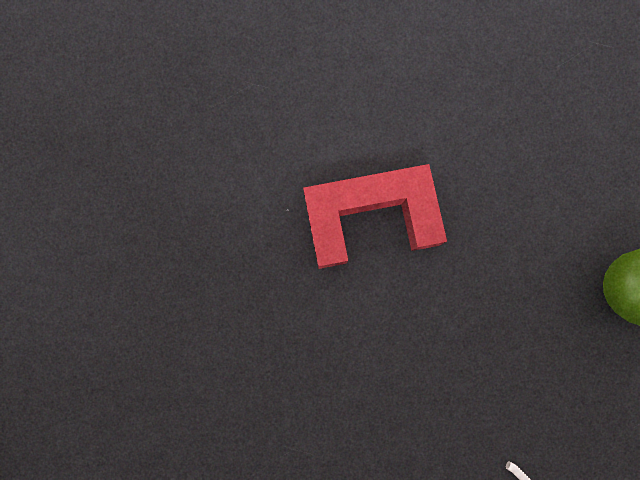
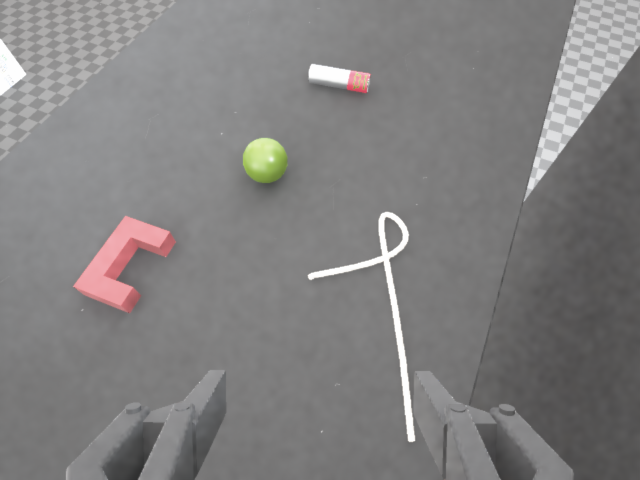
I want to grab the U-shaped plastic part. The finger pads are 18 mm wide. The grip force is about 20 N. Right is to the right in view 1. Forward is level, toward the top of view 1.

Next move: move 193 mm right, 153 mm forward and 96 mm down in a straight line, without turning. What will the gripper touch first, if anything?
Nothing
